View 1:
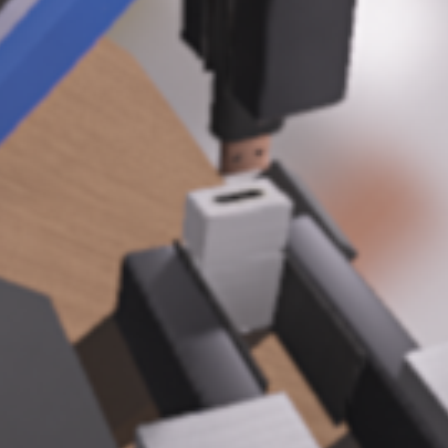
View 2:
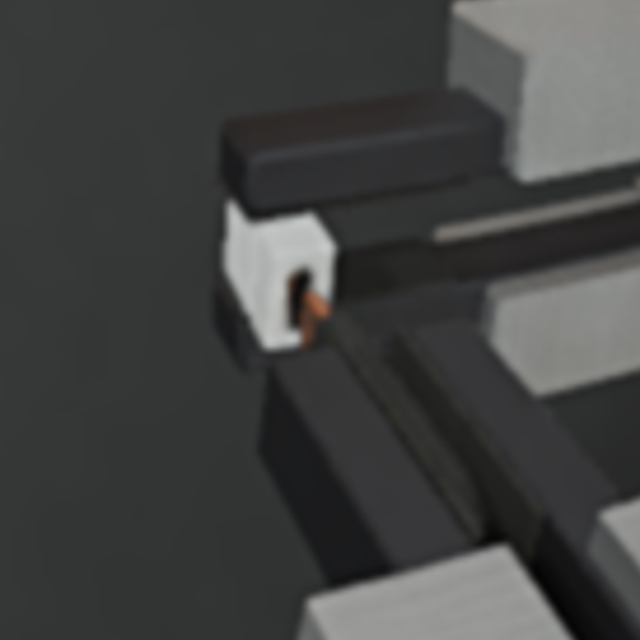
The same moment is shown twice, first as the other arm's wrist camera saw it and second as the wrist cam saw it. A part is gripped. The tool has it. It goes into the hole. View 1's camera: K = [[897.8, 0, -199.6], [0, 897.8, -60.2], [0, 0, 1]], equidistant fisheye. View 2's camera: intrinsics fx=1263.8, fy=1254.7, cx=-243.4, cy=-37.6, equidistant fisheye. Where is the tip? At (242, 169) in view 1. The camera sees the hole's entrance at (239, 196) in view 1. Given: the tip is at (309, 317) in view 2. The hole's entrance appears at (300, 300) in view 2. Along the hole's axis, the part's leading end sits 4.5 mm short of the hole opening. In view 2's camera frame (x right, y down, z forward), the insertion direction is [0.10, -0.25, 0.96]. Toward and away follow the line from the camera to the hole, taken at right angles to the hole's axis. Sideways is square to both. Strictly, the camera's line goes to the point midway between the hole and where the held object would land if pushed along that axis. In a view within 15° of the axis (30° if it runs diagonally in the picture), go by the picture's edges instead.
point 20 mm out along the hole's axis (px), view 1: (251, 70)
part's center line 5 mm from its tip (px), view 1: (245, 141)
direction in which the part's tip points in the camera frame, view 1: [0.14, 0.94, 0.32]
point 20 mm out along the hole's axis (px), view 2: (347, 385)
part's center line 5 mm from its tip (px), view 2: (325, 339)
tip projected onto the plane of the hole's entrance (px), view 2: (299, 300)
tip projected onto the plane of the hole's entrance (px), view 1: (239, 196)

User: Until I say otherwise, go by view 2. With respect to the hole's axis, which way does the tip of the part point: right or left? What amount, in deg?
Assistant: left, 4.0 degrees

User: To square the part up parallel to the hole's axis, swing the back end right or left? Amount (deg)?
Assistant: left, 4.0 degrees
